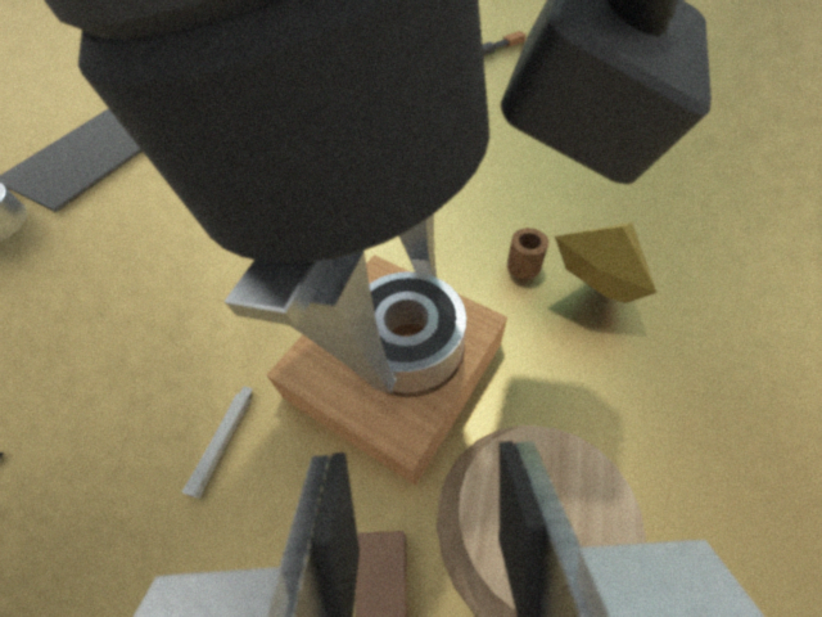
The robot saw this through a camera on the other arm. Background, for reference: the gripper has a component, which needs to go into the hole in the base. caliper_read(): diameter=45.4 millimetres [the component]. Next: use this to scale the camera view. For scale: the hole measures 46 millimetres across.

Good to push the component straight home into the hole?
Yes. It's lined up and straight, so guide it straight in.
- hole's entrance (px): (409, 346)
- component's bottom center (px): (408, 341)
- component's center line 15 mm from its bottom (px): (406, 321)
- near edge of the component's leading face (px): (414, 392)
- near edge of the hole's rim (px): (415, 397)
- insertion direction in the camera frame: [0.05, 0.57, 0.82]
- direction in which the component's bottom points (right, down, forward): [0.06, 0.57, 0.82]
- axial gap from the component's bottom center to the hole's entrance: 4 mm
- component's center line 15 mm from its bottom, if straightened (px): (406, 321)
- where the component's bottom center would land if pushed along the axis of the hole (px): (409, 346)
